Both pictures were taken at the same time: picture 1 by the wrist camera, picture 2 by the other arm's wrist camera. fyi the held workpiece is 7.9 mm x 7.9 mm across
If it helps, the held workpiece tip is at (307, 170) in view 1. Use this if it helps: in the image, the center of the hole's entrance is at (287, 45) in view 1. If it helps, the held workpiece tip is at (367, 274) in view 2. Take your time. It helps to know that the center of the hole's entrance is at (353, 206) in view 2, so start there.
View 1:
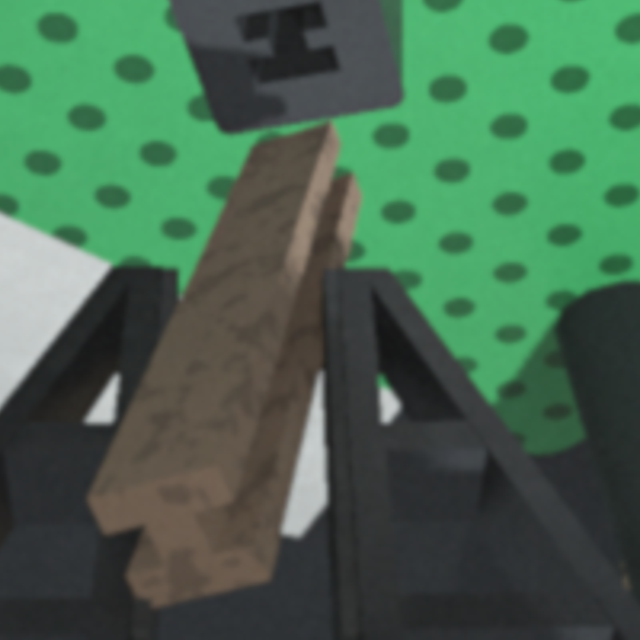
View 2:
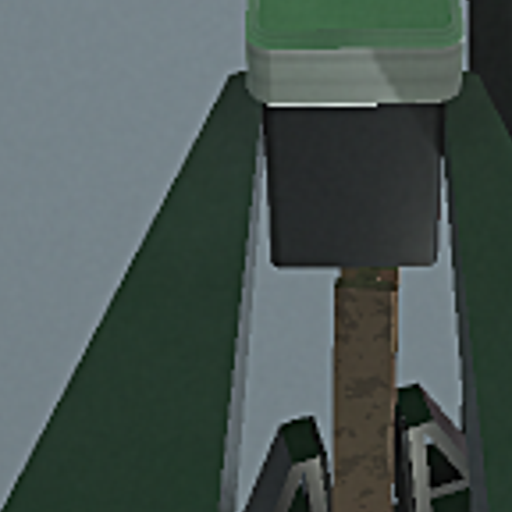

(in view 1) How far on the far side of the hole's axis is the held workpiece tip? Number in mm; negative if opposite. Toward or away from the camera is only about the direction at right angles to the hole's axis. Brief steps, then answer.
View 1: tip at (307, 170), hole at (287, 45)
View 2: tip at (367, 274), hole at (353, 206)
Let g be the gap along the axis, d the offset away from view 1's camera, and s the offset to the right in view 1
s ≈ 2.9 mm
In view 1 it looks 11.3 mm out along the axis: 0.58 g + 0.81 d - 0.02 s = 11.3
In view 2 it looks 9.0 mm out along the axis: 0.7 g - 0.67 d - 0.24 s = 9.0
Solving: g = 16.2 mm, d = 2.4 mm
Answer: +2.4
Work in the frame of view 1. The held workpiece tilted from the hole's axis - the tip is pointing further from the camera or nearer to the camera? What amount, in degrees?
17 degrees further
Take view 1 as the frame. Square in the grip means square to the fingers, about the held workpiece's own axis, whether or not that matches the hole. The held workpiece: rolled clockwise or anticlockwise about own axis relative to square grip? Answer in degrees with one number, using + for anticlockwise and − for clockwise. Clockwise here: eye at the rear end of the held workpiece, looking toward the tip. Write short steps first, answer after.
Across its tip, its midline runs from (267, 182) to (347, 158)
Square in the fingers, that would run from (264, 167) to (350, 174)
So it's rolled about 23° anticlockwise
Answer: +23
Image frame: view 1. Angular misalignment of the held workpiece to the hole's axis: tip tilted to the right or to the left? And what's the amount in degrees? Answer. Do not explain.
7 degrees right
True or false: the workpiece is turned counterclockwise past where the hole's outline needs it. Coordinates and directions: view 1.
True
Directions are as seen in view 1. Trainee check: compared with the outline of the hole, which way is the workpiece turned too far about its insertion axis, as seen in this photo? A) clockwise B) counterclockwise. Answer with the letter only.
B
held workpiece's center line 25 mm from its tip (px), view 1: (260, 304)
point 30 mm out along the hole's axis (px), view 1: (266, 256)
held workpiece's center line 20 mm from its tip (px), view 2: (365, 401)
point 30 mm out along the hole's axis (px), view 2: (352, 361)
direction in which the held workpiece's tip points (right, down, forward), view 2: [0.01, -0.95, -0.30]
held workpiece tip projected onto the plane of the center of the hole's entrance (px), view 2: (368, 188)
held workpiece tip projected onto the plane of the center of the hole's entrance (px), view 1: (314, 67)
